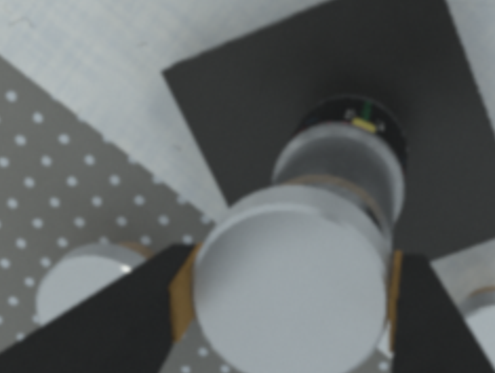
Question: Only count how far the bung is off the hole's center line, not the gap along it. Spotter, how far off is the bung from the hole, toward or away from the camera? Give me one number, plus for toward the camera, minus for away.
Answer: +0.8 mm
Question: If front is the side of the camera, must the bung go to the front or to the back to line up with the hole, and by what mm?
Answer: To the back, 0.8 mm.
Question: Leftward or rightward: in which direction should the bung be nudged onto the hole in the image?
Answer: Rightward
